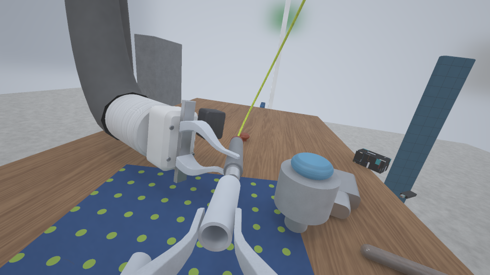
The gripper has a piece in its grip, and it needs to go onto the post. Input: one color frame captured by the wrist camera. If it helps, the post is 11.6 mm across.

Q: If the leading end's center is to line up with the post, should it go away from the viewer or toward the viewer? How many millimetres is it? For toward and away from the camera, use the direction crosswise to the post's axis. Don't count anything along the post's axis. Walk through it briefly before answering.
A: Leading end at (229, 185), post at (232, 179)
Gap along the axis ≈ 11.7 mm
Pushed straight on, it lands at (230, 177)
Its miss has a component of 1.7 px toward the viewer
Scale that way ≈ 1.23 px/mm
Offset = 1.7 / 1.23 = 1.4 mm
=> away, 1.4 mm
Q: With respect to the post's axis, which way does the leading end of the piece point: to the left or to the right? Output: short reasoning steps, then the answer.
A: Leading end at (229, 185)
30 mm back along its center line: (221, 212)
If it were straight, that would be at (225, 212)
The difference has a component of 3.5 px to the left
At about 1.87 px/mm, that's 3.5 / 1.87 = 1.9 mm
Its tail end leans asin(1.9 / 30) = 4° that way, so its leading end points to the right
=> right
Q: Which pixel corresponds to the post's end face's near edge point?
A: (232, 174)
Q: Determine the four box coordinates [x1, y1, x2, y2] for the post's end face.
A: [226, 174, 238, 185]
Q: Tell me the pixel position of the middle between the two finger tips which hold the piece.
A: (220, 210)
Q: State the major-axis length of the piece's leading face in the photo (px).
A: 23 px
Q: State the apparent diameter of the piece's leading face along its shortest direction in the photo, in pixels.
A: 20 px
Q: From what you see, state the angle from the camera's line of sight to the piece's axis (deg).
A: 29°
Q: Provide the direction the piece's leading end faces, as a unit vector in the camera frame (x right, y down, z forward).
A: [0.05, -0.24, 0.97]
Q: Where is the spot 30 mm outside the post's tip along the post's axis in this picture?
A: (229, 202)
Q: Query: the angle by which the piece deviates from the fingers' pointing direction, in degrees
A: 4°
